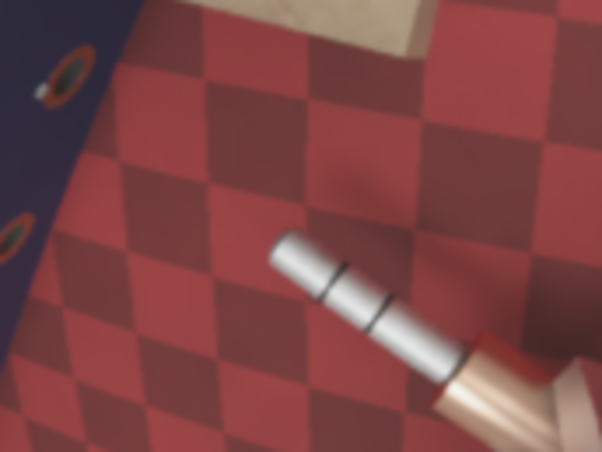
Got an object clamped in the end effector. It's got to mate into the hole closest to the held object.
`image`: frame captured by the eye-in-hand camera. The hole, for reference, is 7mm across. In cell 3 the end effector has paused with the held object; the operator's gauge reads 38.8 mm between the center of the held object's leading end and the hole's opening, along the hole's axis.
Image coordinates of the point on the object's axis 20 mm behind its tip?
(397, 326)

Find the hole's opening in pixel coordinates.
(69, 76)

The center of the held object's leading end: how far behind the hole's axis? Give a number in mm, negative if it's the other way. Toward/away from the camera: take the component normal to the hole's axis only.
0

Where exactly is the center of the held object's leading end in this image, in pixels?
(278, 240)

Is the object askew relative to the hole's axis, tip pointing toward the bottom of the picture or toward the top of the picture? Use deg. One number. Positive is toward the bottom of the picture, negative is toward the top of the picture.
0

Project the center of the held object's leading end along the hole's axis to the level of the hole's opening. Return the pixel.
(69, 76)

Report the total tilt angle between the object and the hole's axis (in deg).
0 degrees
